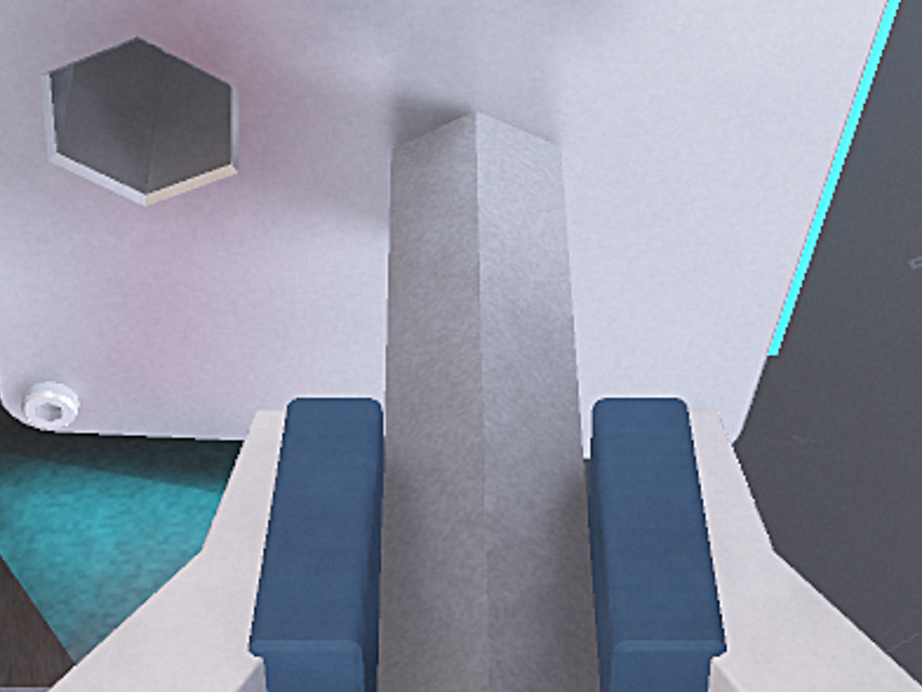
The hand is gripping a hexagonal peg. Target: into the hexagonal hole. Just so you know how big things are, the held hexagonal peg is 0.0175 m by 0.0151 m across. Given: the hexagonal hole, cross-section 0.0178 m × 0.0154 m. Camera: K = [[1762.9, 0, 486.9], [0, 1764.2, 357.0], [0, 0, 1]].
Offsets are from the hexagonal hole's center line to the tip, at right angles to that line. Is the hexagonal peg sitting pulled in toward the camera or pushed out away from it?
Pushed out away from the camera, 4 mm.

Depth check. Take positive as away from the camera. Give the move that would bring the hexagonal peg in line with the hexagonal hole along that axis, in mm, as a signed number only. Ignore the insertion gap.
-4

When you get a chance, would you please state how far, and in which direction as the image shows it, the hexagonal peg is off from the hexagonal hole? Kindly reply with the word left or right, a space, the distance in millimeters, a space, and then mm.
right 30 mm

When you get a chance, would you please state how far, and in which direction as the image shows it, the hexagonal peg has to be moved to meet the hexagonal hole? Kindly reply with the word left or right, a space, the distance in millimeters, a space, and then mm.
left 30 mm

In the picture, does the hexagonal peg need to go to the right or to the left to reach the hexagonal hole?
It needs to go to the left.

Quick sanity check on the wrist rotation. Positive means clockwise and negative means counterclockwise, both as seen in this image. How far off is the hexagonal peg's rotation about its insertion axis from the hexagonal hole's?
-7°
